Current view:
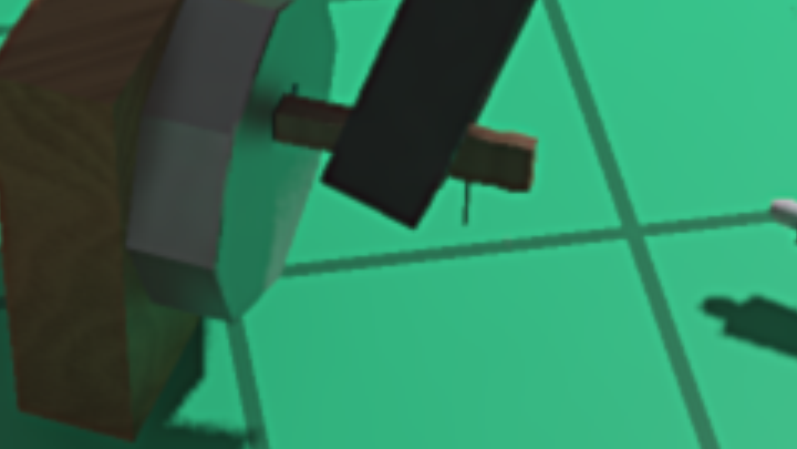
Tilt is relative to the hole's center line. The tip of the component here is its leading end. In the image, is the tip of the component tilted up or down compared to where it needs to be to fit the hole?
down

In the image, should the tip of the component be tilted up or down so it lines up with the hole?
up
